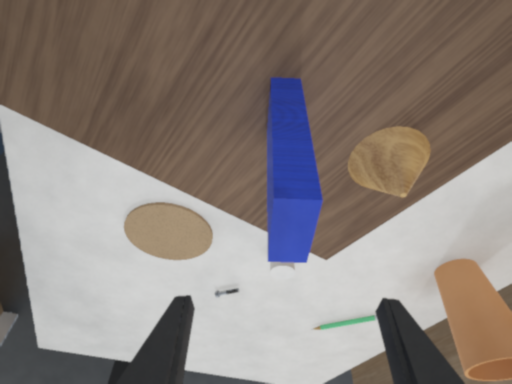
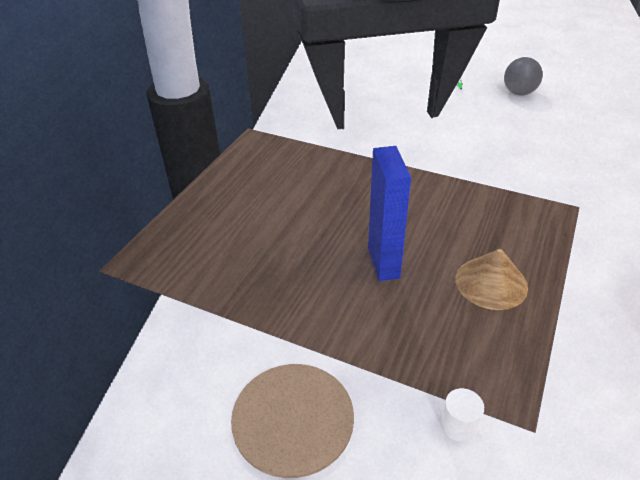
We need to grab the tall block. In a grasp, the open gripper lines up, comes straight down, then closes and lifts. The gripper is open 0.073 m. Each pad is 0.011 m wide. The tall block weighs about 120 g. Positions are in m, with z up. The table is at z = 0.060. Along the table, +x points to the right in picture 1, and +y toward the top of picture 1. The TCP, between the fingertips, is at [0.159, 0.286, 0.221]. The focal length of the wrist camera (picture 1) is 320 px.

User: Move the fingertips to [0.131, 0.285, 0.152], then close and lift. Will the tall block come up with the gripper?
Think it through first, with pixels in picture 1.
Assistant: Open fingertips: [163, 185] and [294, 186]
Their height above the table: 0.092 m
Way in: a finger hits the tall block at [301, 235].
Answer: No.
